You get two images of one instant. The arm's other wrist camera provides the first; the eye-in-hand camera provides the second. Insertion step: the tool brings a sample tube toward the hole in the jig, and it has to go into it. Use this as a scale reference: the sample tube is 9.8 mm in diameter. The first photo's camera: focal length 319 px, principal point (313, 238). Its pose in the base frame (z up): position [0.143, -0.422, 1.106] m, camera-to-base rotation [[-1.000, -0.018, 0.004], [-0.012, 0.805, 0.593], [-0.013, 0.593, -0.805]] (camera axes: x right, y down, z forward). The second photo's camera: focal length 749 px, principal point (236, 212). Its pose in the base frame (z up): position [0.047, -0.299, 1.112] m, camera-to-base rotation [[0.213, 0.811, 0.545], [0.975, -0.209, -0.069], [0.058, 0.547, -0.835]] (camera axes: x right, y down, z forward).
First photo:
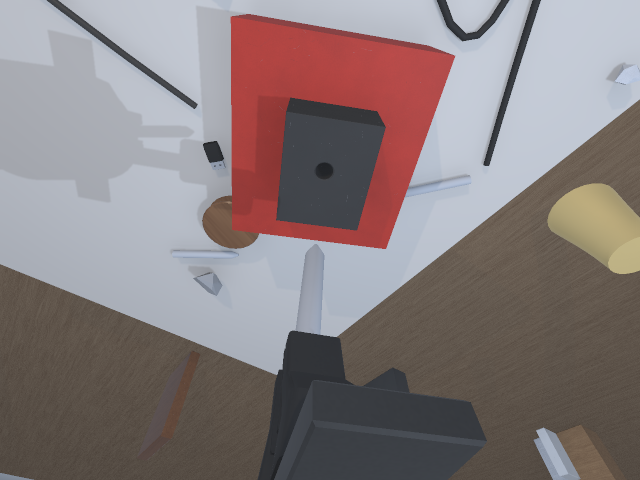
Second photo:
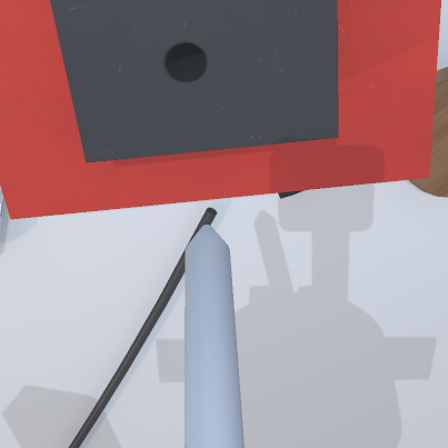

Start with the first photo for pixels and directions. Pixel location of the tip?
(315, 245)
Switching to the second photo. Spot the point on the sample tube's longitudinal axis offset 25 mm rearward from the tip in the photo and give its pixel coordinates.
(209, 304)
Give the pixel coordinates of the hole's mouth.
(186, 64)
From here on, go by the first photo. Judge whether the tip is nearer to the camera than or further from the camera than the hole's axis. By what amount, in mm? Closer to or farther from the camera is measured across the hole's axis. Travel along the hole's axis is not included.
3.0 mm further
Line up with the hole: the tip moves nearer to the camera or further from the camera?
Nearer
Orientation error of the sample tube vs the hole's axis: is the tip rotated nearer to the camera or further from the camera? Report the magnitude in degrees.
1 degree further
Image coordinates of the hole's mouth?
(324, 171)
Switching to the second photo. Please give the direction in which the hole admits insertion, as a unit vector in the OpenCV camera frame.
[-0.06, -0.55, 0.84]
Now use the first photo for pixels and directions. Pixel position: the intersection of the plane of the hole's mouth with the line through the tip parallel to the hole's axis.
(316, 175)
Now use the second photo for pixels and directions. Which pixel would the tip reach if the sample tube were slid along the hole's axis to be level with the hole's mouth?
(200, 78)
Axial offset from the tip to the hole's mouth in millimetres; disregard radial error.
86.3 mm
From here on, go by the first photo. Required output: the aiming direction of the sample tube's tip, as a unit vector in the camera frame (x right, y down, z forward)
[0.06, -0.58, 0.81]
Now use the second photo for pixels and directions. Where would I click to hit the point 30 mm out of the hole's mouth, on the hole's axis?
(186, 104)
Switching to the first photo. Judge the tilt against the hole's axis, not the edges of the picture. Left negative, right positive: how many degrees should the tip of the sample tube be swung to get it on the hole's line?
-3°
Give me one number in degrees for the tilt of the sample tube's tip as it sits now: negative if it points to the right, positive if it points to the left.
-3°
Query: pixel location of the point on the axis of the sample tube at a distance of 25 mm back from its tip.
(312, 277)
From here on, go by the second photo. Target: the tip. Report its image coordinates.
(206, 228)
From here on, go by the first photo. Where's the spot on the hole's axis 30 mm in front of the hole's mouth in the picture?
(324, 190)
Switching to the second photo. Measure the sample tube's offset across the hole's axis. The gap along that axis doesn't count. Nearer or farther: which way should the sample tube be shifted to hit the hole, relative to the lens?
Nearer
